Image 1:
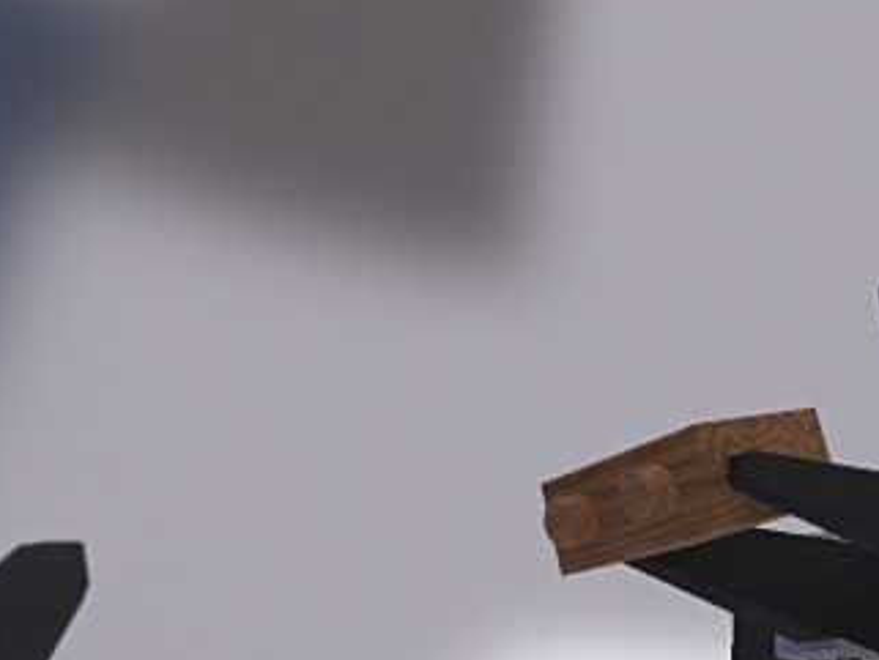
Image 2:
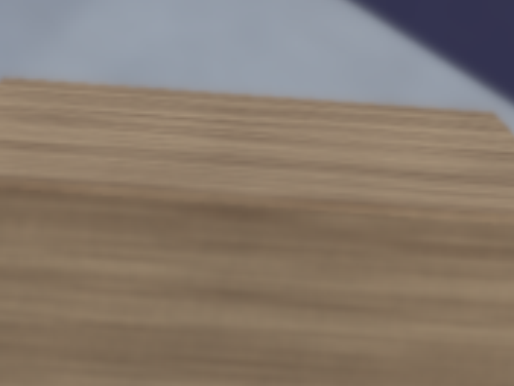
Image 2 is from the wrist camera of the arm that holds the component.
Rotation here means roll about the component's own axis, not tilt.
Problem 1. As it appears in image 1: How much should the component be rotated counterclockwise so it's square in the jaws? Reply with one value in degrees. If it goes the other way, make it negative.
-4
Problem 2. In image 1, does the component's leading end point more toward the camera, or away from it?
Toward
